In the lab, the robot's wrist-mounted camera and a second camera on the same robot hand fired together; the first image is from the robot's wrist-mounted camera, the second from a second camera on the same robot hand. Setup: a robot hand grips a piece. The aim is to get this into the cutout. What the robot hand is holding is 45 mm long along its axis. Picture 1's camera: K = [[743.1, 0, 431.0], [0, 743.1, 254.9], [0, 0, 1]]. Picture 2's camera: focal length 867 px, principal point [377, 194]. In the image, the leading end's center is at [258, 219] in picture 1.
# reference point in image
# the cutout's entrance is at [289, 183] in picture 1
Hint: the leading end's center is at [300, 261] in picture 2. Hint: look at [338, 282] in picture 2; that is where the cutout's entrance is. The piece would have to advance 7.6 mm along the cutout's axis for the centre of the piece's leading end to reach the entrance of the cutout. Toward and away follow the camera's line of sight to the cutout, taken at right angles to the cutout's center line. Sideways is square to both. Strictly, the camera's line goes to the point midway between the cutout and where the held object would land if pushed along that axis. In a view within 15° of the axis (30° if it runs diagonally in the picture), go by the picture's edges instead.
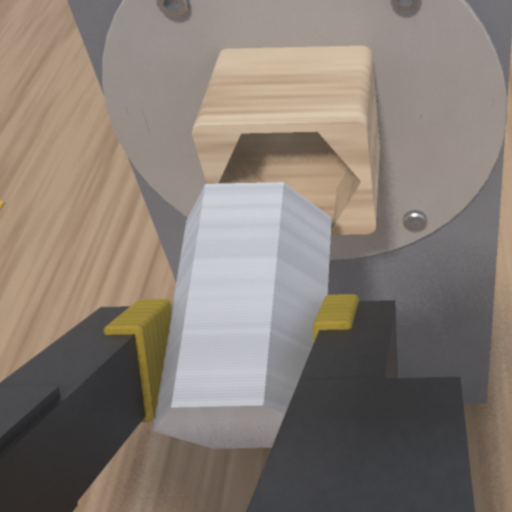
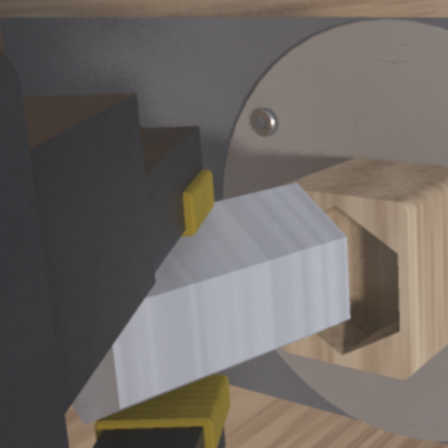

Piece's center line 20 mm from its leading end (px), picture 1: [249, 304]
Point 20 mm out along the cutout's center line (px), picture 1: [277, 249]
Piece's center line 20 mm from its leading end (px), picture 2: [210, 290]
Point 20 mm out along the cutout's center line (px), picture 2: [276, 318]
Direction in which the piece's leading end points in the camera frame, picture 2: [0.72, -0.20, 0.67]
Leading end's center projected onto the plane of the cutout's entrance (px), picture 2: [323, 250]
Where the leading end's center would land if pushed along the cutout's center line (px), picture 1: [264, 195]
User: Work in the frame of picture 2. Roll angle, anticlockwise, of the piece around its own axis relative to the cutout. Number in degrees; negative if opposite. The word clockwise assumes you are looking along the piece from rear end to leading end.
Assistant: 0.0
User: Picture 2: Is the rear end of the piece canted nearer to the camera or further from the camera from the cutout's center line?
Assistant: Further
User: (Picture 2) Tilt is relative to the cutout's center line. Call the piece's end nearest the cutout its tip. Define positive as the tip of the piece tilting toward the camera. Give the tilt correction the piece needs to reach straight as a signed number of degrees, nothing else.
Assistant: -13.2
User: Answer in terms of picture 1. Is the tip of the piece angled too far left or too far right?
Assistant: Too far left
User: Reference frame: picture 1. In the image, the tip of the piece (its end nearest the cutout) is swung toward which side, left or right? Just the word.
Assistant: left
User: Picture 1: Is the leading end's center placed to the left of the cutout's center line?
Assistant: Yes
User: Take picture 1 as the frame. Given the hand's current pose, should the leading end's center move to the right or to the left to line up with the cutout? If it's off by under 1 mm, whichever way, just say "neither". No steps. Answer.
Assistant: Right
